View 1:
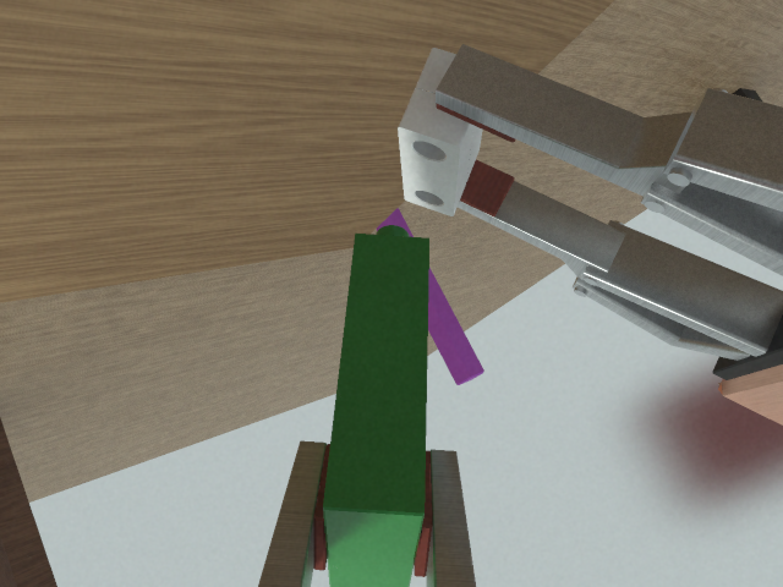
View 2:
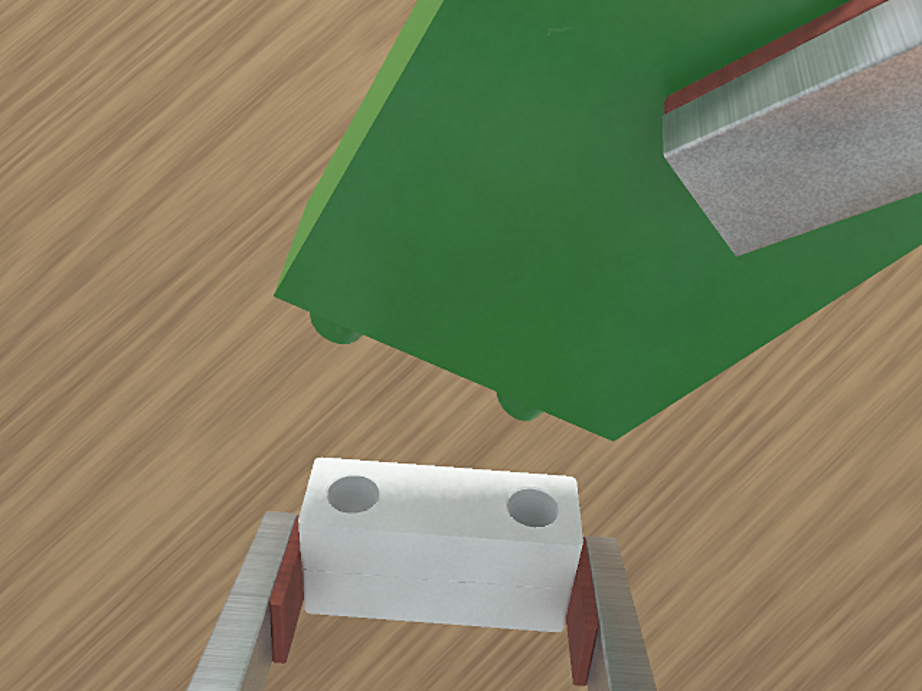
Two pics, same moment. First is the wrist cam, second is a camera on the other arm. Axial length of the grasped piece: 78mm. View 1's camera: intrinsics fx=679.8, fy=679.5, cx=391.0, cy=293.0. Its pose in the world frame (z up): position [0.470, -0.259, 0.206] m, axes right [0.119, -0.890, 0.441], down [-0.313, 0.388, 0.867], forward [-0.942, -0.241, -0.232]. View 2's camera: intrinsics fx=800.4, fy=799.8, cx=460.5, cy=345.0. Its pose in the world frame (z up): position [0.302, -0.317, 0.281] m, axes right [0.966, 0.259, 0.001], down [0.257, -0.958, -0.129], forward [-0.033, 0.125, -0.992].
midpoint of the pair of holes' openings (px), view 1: (428, 177)
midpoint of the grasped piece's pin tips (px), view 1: (389, 276)
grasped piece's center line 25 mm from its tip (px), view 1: (384, 350)
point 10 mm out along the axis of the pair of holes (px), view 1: (415, 208)
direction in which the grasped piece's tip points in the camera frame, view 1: [0.05, -0.76, 0.64]
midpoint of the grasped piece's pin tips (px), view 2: (430, 360)
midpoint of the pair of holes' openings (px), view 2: (443, 499)
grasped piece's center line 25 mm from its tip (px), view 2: (515, 272)
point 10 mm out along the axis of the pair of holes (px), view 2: (446, 457)
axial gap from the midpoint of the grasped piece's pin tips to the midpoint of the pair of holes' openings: 29.9 mm
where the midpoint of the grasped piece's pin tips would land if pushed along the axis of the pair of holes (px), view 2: (423, 497)
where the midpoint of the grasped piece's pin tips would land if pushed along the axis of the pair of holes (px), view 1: (428, 182)

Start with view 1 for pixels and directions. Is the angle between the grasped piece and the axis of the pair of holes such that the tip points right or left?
left

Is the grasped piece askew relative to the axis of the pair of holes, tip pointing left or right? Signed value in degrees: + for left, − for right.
14

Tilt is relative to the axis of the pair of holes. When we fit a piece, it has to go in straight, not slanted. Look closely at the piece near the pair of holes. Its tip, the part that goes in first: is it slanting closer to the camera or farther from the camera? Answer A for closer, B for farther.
B

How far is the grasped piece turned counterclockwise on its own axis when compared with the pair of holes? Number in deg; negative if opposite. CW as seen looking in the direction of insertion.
0

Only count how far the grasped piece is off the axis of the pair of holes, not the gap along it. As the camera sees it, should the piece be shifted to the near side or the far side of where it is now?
the near side

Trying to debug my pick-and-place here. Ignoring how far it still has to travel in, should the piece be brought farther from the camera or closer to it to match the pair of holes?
Closer
